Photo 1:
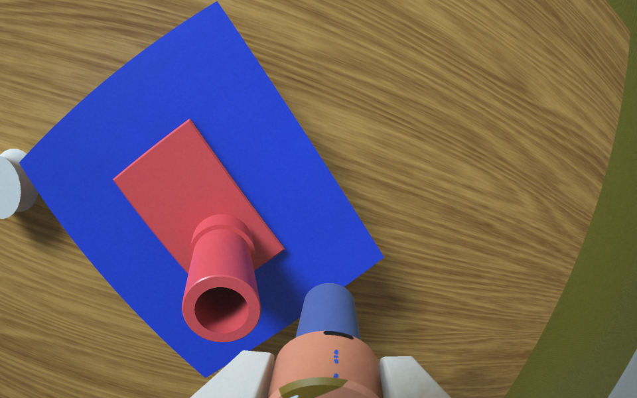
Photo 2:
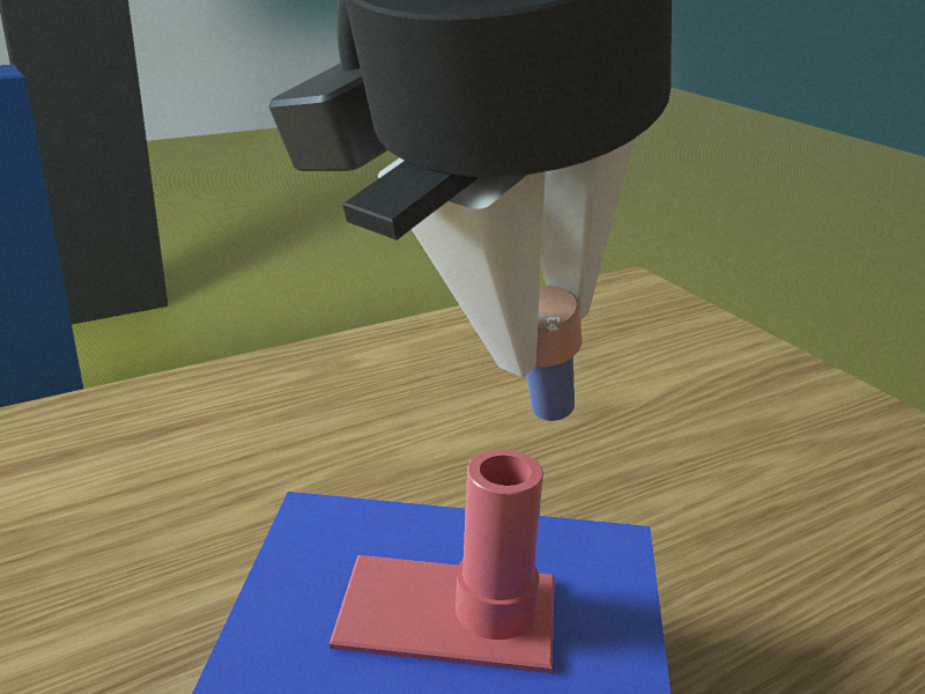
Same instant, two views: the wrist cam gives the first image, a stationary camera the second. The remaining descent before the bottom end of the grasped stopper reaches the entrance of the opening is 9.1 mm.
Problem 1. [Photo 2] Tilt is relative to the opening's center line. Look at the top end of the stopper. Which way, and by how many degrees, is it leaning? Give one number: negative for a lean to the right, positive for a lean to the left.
+8°
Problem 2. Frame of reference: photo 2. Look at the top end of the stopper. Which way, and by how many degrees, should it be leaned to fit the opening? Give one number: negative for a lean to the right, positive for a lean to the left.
-8°
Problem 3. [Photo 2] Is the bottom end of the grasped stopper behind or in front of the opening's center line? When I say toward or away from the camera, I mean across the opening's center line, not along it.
behind
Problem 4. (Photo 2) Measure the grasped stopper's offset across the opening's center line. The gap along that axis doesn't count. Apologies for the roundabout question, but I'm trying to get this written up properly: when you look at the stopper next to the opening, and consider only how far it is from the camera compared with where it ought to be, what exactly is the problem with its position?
It's too far from the camera
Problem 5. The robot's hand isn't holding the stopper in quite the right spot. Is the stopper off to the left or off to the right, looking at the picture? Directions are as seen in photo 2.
It's off to the right.
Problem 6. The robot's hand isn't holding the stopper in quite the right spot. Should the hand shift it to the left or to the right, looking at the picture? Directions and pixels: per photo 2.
It should shift it to the left.
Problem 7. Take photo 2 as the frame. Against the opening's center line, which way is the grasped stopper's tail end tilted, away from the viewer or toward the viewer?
toward
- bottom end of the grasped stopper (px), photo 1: [329, 305]
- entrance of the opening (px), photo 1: [221, 311]
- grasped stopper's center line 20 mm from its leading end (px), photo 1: [327, 345]
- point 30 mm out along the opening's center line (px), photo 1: [222, 373]
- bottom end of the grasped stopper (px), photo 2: [553, 405]
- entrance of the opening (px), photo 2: [505, 470]
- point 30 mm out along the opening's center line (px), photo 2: [510, 392]
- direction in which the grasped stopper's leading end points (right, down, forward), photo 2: [0.14, 0.75, 0.65]
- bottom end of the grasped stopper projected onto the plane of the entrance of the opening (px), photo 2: [551, 426]
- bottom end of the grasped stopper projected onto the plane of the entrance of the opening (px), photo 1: [321, 291]
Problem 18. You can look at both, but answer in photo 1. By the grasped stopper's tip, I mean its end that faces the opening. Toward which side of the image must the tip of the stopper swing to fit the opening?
Left
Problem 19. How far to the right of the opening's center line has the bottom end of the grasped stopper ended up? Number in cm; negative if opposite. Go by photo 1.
3.25
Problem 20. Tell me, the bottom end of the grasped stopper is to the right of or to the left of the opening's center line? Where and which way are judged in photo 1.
right
